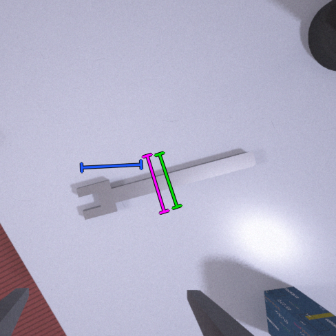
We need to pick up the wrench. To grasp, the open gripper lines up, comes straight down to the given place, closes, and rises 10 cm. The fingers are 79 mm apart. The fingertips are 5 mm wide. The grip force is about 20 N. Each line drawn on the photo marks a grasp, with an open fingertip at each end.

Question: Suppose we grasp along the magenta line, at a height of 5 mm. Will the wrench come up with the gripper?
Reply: Yes
